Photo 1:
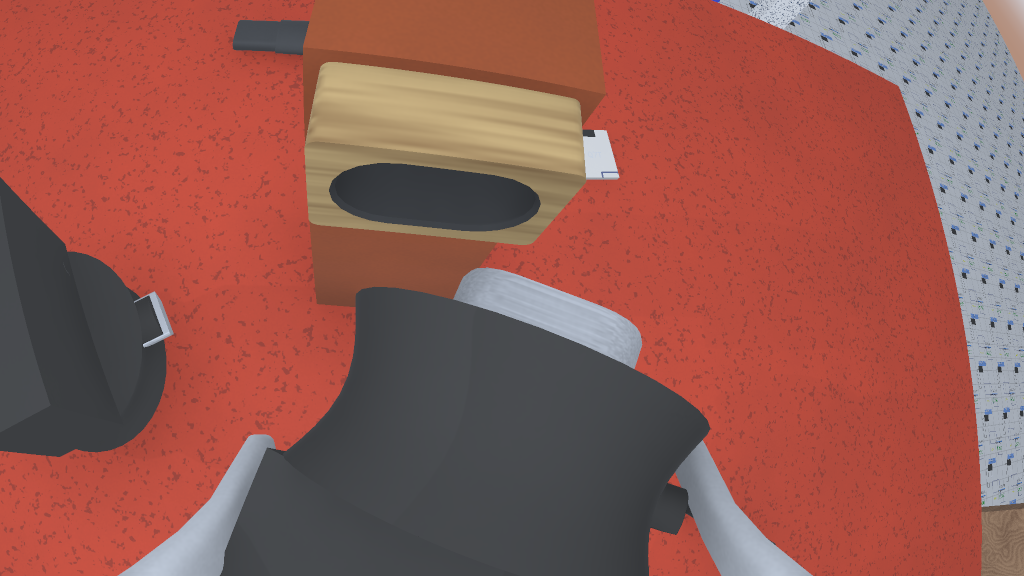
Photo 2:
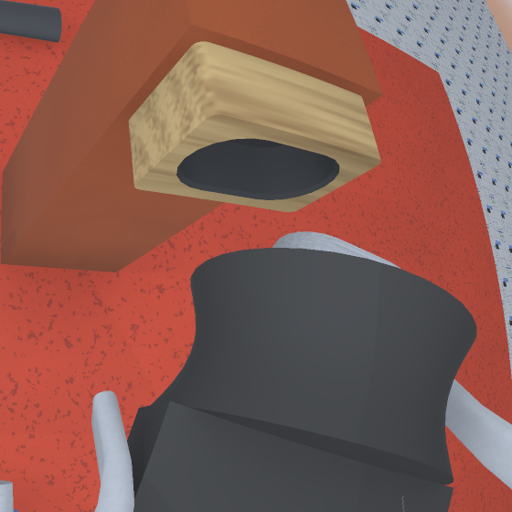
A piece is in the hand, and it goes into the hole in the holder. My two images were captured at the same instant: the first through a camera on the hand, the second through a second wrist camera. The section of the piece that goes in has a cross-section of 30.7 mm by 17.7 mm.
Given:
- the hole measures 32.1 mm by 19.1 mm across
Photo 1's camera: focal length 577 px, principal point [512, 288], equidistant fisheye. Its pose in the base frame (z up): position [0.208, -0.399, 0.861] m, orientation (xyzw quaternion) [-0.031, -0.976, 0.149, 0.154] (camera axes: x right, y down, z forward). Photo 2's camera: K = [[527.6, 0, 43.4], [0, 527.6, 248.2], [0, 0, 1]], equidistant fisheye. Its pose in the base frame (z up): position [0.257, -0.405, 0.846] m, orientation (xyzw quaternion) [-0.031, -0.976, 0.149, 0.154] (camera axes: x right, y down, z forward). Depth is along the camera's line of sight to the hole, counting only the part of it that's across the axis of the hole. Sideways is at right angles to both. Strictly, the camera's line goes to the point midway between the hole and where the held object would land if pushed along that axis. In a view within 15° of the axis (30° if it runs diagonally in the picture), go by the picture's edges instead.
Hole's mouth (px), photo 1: [435, 200]
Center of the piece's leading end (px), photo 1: [553, 307]
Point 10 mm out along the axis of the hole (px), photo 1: [432, 260]
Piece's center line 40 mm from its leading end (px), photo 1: [459, 546]
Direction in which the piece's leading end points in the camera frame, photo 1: [0.36, -0.88, 0.32]
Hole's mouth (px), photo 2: [262, 173]
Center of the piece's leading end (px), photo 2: [342, 264]
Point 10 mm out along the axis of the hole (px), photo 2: [270, 224]
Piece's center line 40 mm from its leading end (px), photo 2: [296, 467]
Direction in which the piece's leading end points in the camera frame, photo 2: [0.36, -0.88, 0.32]
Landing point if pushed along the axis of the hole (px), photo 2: [328, 192]
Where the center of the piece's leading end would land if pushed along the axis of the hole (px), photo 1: [550, 219]
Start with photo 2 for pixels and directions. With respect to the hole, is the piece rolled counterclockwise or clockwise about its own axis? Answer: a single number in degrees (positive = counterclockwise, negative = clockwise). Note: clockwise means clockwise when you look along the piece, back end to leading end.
15.8
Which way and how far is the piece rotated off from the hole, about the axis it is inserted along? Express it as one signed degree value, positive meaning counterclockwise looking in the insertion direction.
+15.8°
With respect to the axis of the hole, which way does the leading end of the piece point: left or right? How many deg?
Right, 17.8 degrees
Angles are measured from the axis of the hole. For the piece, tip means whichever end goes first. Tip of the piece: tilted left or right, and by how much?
Right by 17.8°
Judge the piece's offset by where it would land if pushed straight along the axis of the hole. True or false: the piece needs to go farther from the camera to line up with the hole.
False
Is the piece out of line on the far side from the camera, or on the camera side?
On the far side from the camera, 16 mm.
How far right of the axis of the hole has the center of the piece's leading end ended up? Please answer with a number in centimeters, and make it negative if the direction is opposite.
1.2
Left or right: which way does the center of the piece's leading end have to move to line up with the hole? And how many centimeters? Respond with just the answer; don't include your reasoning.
Left, 1.2 cm
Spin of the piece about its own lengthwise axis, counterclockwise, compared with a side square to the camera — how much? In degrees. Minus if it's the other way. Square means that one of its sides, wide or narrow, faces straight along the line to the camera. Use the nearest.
-28.1
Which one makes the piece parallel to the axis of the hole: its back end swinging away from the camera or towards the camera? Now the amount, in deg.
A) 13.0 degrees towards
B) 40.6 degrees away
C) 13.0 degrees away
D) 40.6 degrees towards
C
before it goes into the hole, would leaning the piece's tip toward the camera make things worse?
no
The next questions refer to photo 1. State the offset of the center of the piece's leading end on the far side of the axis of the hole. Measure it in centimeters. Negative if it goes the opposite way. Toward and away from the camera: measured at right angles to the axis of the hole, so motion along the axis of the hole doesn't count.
0.7
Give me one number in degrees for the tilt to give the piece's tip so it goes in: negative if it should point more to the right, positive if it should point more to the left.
+21.9°
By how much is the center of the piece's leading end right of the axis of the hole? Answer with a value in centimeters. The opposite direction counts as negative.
1.9
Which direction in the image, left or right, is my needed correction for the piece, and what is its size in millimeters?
Left, 19 mm
